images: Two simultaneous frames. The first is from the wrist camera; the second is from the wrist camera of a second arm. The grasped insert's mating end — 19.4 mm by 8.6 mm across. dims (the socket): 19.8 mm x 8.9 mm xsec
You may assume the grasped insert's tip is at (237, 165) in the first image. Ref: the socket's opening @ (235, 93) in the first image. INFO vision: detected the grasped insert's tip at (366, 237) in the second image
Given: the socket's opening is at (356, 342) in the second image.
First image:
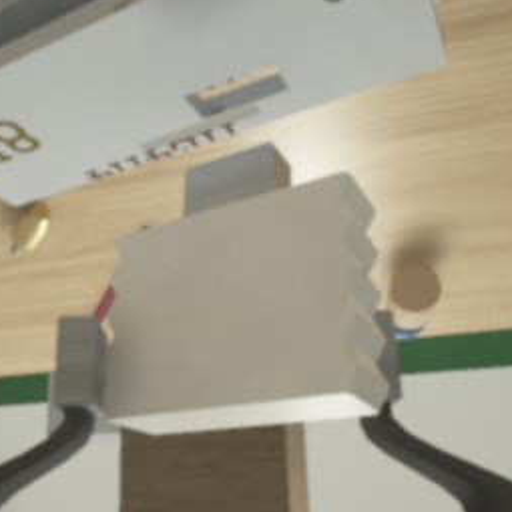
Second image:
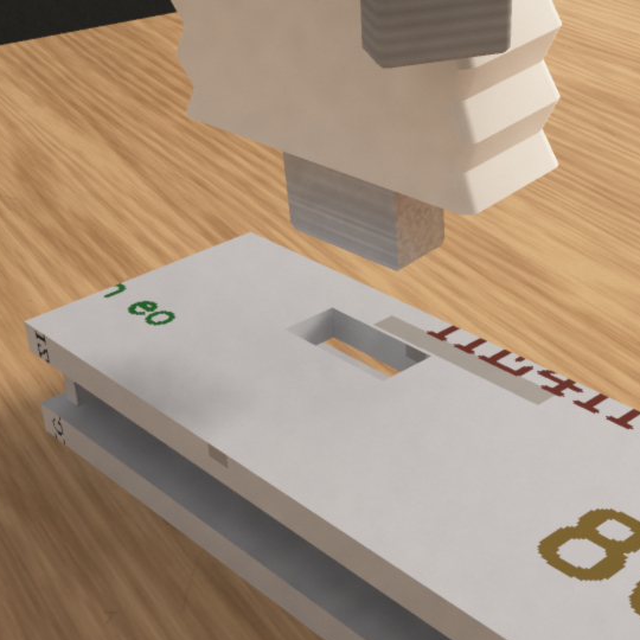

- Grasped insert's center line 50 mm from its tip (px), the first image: (235, 416)
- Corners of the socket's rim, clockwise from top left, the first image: (182, 96), (272, 62), (289, 89), (203, 119)
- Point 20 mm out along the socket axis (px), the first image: (239, 181)
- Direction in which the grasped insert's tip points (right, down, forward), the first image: [0.02, -0.94, 0.33]
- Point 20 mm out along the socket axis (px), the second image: (351, 205)
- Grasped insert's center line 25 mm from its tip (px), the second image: (352, 48)
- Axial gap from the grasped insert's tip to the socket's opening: 15.4 mm
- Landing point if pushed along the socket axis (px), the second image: (369, 340)
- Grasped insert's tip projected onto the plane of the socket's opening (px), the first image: (235, 98)
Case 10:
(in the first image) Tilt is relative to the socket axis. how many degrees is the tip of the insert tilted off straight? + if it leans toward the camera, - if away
-3.4°
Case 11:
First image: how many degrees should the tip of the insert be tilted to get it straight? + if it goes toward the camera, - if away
+3.4°
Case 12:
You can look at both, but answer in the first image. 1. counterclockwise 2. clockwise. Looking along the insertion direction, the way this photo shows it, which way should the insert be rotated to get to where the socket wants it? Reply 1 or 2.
2
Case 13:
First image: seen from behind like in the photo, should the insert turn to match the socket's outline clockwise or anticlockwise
clockwise
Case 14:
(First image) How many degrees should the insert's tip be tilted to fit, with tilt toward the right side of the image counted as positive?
-2.3°
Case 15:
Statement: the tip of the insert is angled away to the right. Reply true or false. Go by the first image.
true
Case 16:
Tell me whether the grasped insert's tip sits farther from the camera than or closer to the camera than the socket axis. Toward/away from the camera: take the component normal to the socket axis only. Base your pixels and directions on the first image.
Farther
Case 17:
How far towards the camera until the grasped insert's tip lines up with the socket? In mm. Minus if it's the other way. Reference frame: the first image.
+1.8
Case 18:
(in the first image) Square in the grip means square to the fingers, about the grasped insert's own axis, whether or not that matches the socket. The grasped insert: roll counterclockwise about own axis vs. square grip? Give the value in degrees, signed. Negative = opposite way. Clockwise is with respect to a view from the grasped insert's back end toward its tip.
+30.4
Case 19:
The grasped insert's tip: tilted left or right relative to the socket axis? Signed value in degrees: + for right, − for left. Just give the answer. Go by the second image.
+2.5
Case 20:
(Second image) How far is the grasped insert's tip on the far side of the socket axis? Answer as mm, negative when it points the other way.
+0.3
